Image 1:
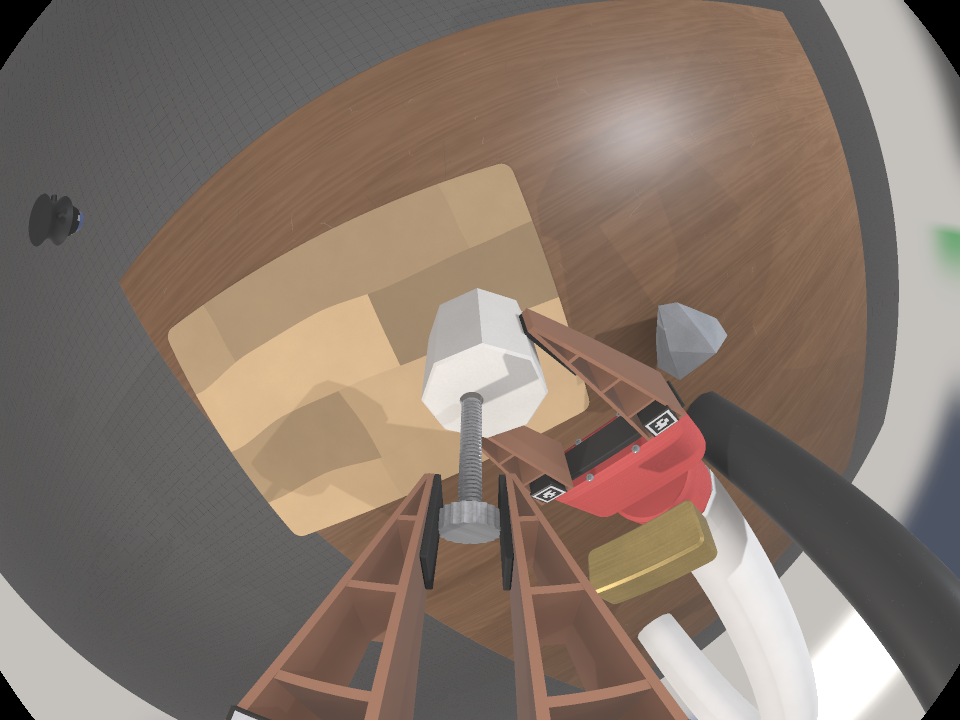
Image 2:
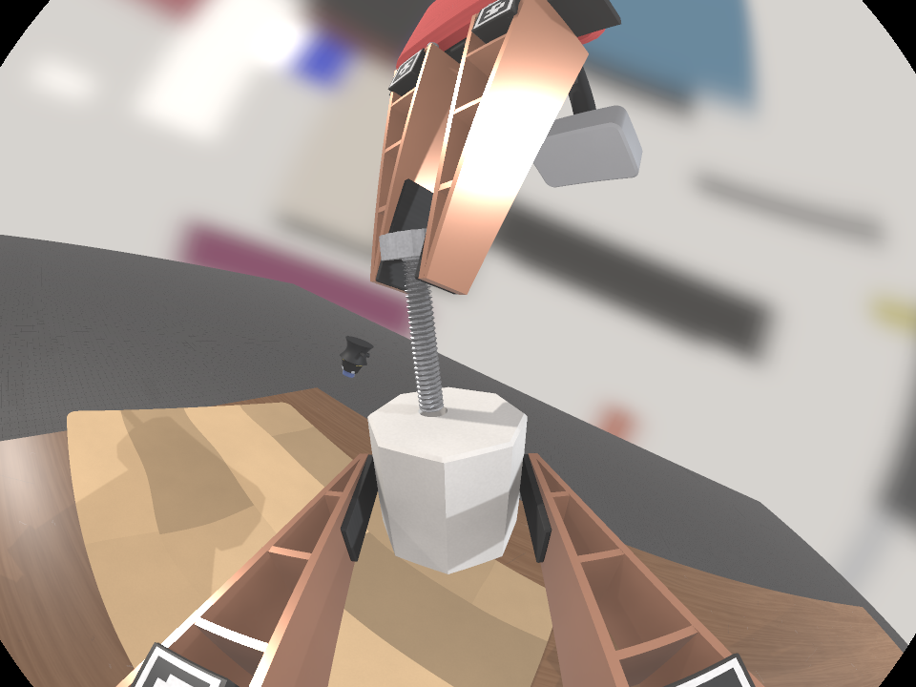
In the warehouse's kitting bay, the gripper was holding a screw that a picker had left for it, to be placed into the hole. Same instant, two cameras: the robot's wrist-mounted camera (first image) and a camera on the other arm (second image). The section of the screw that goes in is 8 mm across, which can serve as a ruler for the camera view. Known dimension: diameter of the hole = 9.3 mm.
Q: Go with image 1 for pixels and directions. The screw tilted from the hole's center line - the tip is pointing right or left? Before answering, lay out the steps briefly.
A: Tip at (471, 403)
50 mm back along its center line: (469, 524)
If it were straight, that would be at (476, 519)
The difference has a component of 7.3 px left
At about 3.33 px/mm, that's 7.3 / 3.33 = 2.2 mm
Its tail end leans asin(2.2 / 50) = 3° that way, so its tip points right
So: Right
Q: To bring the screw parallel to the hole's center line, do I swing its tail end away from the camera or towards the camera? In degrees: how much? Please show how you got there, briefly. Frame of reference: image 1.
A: If it were straight, the screw would be seen about 44° from end-on
It's seen about 48° from end-on
Its tail end leans 48 - 44 = 4° away from the camera, so its tip points towards the camera
So: 4 degrees towards
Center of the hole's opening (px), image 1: (471, 400)
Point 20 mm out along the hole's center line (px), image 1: (473, 439)
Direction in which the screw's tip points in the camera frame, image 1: [0.00, -0.68, 0.74]
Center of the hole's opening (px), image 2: (432, 410)
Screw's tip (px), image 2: (431, 407)
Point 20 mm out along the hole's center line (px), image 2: (430, 349)
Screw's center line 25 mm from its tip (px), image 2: (422, 329)
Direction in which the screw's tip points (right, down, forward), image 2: [0.09, 0.96, 0.27]
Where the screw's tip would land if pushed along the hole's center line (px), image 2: (431, 411)
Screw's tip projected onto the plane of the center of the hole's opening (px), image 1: (471, 401)
